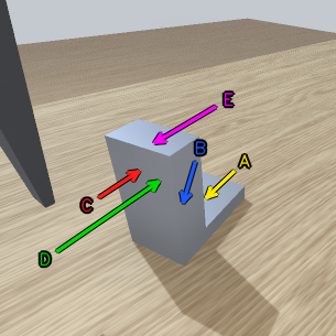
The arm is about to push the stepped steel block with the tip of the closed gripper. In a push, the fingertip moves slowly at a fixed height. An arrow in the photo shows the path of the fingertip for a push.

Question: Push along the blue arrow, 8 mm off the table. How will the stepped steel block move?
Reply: It slides, and turns clockwise by about 25° (seen from above).
